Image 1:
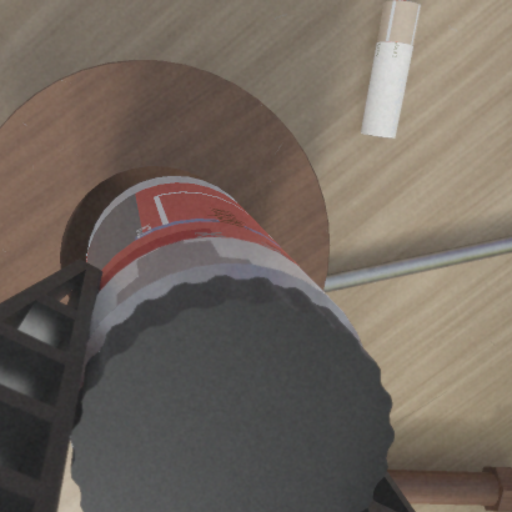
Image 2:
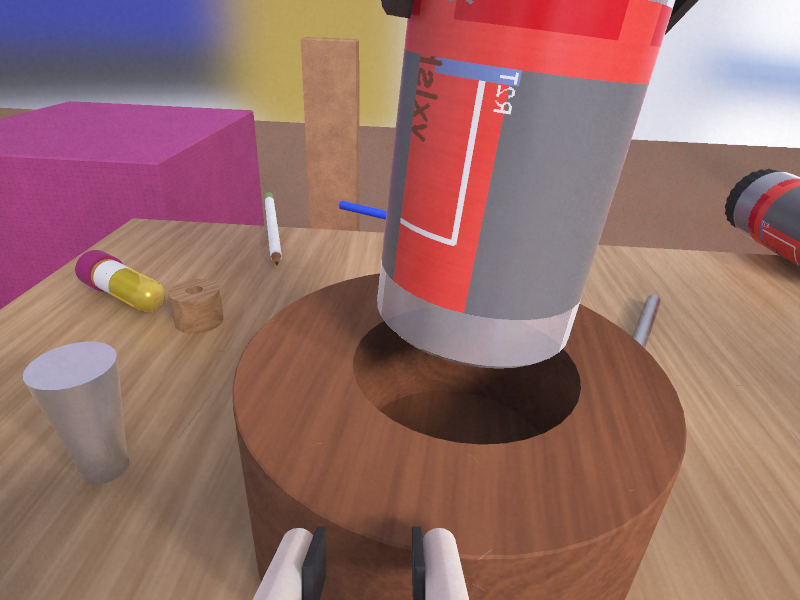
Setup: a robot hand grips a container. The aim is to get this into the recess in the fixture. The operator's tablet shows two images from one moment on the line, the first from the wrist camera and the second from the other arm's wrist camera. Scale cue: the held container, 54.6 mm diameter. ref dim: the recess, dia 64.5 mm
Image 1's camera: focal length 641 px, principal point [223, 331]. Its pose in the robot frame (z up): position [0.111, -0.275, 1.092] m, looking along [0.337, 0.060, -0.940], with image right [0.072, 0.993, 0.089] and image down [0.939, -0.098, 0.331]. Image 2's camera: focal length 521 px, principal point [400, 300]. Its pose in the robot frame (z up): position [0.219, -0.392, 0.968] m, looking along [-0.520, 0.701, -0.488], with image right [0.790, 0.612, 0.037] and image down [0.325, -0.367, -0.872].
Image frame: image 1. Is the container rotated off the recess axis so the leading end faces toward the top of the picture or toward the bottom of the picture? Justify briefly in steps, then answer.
Leading end at [174, 262]
50 mm back along its center line: [192, 316]
If it were straight, that would be at [178, 308]
The difference has a component of 8.4 px toward the bottom of the picture
At about 3.87 px/mm, that's 8.4 / 3.87 = 2.2 mm
Its rear end leans asin(2.2 / 50) = 3° that way, so its leading end points toward the top of the picture
=> Up
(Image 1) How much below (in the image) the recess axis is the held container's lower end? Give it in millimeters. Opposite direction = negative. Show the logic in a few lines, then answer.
Leading end at [174, 262], recess at [157, 264]
Gap along the axis ≈ 11.7 mm
Pushed straight in, it lands at [173, 254]
Its miss has a component of 9.9 px toward the top of the picture
Scale that way ≈ 2.92 px/mm
Offset = 9.9 / 2.92 = 3.4 mm
=> -3.4
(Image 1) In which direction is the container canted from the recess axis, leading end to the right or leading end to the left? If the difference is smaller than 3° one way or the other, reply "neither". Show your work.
Leading end at [174, 262]
50 mm back along its center line: [192, 316]
If it were straight, that would be at [178, 308]
The difference has a component of 14.2 px to the right
At about 4.07 px/mm, that's 14.2 / 4.07 = 3.5 mm
Its rear end leans asin(3.5 / 50) = 4° that way, so its leading end points to the left
=> Left
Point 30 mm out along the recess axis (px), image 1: [156, 288]
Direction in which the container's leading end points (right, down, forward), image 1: [-0.16, -0.37, 0.92]
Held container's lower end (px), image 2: [470, 316]
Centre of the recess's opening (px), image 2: [464, 362]
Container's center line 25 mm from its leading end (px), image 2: [487, 235]
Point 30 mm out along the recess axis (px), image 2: [476, 269]
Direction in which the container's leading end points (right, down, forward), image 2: [-0.12, 0.88, 0.47]
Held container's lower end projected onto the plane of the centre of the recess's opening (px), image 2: [466, 350]
